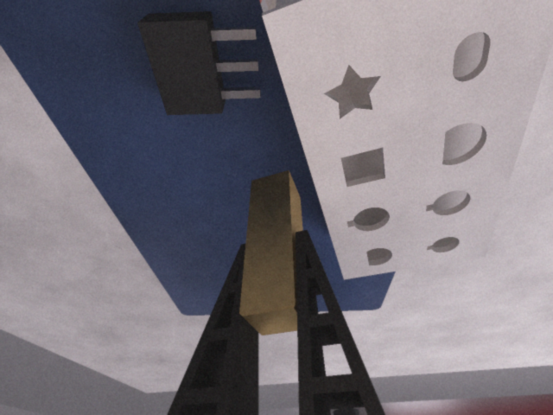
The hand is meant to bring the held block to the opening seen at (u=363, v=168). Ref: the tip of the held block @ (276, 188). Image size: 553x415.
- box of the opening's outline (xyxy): [340, 147, 385, 187]
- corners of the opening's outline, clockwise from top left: (340, 158), (382, 147), (385, 178), (346, 187)
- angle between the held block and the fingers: 0°
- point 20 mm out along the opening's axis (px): (374, 201)
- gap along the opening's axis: 0.0077 m
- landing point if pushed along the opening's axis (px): (276, 176)
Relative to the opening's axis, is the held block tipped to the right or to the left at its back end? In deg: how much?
0°
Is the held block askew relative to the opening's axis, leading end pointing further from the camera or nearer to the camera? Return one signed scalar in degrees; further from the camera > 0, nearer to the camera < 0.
0
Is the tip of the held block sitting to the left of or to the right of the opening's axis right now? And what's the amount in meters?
left, 0.0368 m
